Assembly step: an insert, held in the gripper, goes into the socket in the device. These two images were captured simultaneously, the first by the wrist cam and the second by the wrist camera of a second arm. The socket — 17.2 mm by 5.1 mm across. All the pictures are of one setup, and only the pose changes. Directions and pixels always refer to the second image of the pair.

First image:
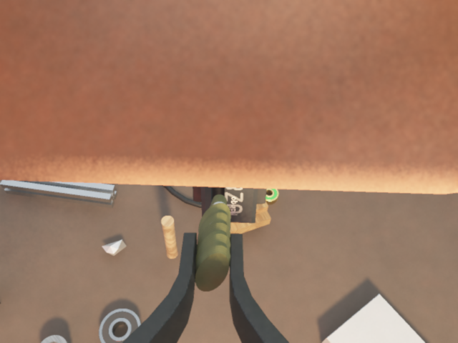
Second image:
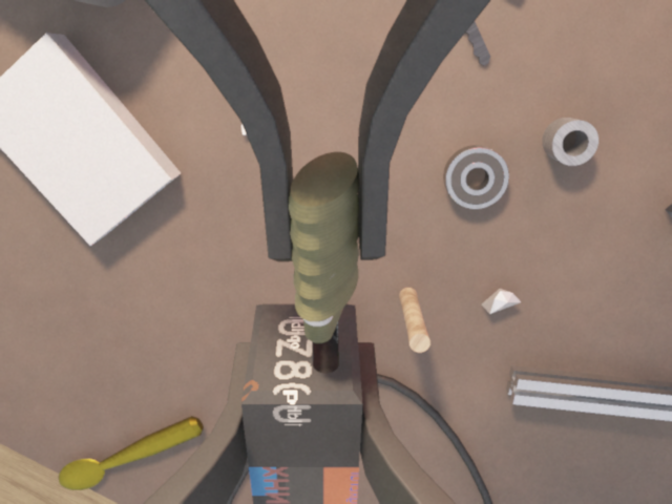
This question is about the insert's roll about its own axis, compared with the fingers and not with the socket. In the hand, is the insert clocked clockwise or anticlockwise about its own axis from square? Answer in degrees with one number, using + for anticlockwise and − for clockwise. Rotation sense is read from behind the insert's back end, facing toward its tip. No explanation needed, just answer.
-16.7
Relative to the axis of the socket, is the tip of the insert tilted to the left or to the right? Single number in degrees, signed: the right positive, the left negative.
1.3
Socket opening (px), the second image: (325, 341)

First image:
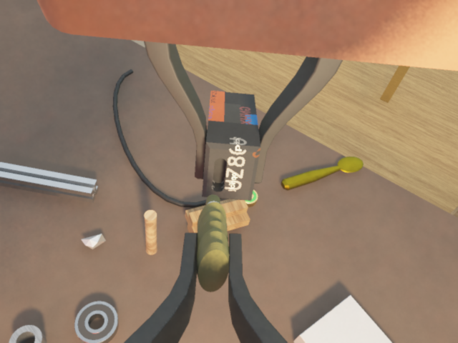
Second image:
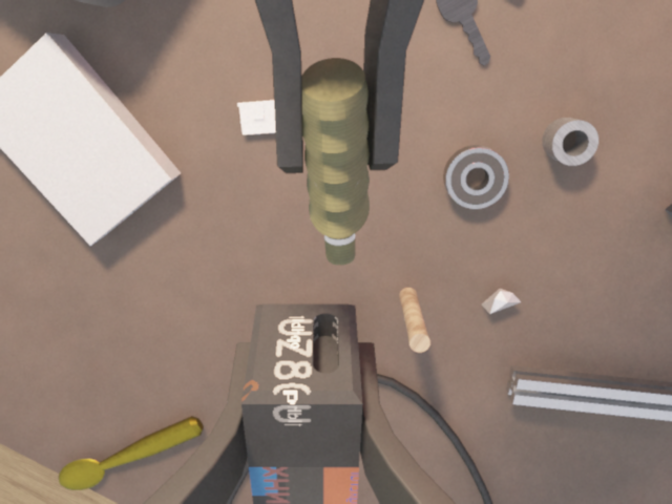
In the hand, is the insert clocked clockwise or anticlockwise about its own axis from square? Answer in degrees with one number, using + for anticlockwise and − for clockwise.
-6.2
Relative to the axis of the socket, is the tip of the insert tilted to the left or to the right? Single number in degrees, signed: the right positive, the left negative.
3.4
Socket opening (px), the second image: (325, 341)

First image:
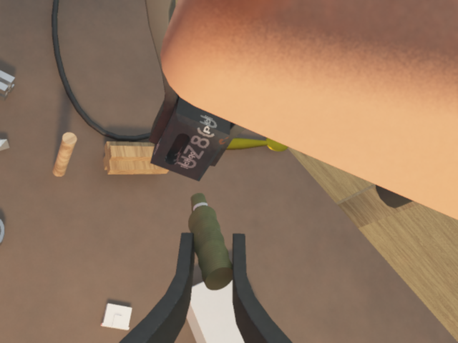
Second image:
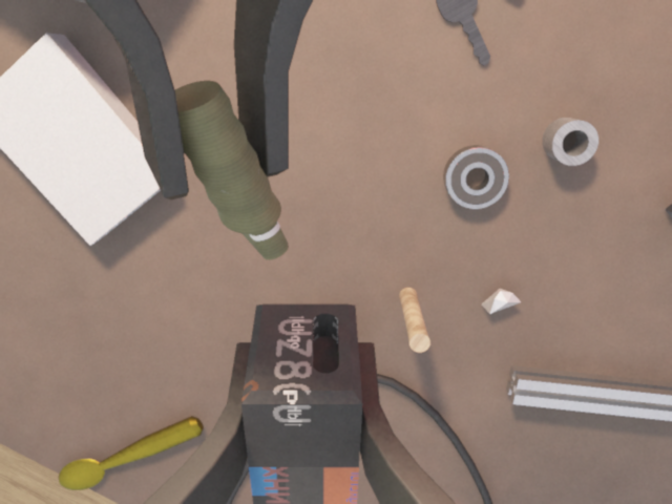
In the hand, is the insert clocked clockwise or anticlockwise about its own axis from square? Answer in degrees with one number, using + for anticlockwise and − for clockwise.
-1.5
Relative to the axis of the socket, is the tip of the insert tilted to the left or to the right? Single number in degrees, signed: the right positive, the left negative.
21.0
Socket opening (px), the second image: (325, 341)
